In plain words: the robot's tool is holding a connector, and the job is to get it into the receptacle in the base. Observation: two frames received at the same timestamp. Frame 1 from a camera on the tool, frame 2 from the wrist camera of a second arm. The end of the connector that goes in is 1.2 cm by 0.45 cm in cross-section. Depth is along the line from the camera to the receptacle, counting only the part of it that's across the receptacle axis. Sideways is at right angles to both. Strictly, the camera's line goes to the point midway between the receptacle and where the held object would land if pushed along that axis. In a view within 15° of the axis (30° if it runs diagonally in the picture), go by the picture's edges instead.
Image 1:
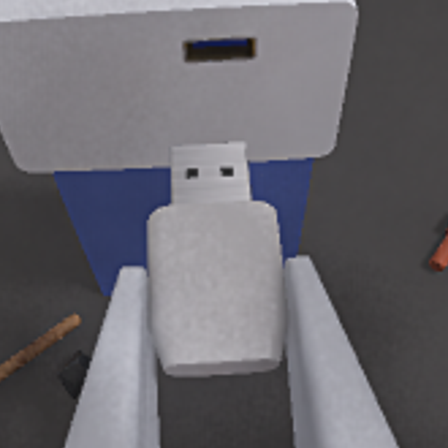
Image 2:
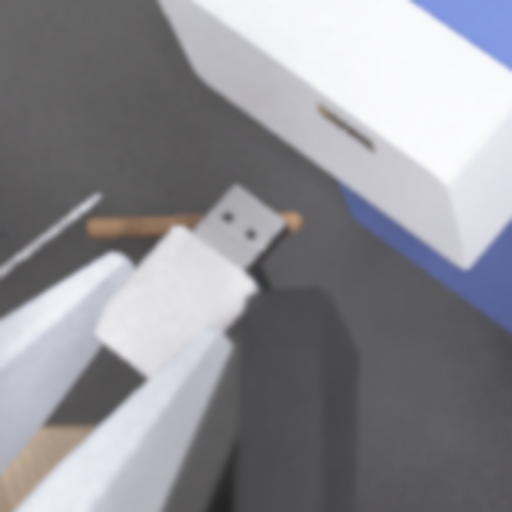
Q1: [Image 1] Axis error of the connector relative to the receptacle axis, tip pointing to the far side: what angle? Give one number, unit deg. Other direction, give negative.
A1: 0.0

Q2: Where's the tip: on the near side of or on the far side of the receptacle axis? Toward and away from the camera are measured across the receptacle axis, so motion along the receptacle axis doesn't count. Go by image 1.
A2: far side

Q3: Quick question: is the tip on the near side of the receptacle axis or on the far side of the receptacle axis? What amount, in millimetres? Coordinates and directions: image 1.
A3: far side, 3.5 mm

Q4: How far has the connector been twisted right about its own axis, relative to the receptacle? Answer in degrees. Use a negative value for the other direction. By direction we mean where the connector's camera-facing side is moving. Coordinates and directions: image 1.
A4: 0.0

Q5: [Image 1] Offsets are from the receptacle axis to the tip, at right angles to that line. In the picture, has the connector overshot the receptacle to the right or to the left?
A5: It has overshot to the left.

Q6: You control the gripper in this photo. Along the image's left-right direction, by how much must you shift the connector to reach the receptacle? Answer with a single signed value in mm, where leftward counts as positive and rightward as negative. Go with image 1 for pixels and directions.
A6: -3.2 mm
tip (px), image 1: [208, 151]
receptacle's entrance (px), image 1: [220, 49]
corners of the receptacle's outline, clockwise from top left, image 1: [184, 41], [255, 37], [254, 57], [186, 61]
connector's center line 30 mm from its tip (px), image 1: [219, 327]
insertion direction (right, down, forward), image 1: [-0.06, -0.71, 0.70]
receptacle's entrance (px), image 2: [346, 127]
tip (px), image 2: [263, 207]
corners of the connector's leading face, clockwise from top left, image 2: [235, 183], [286, 221], [291, 231], [240, 193]
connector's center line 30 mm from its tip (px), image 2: [149, 334]
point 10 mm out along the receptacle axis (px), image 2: [309, 168]
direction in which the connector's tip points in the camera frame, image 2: [0.60, -0.76, 0.25]
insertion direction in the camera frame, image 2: [0.60, -0.76, 0.25]
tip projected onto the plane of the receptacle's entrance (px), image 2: [335, 126]
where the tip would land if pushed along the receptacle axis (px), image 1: [203, 64]
